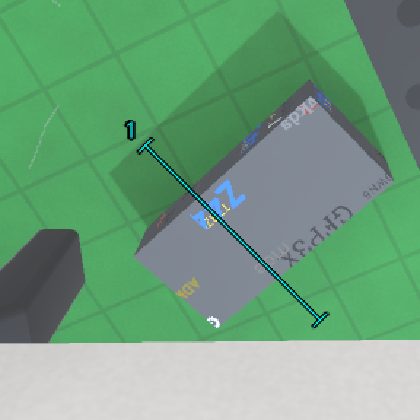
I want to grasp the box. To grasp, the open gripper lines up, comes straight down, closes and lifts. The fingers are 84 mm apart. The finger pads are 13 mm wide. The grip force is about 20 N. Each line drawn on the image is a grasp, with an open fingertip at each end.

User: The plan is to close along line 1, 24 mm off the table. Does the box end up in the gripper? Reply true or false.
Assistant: false
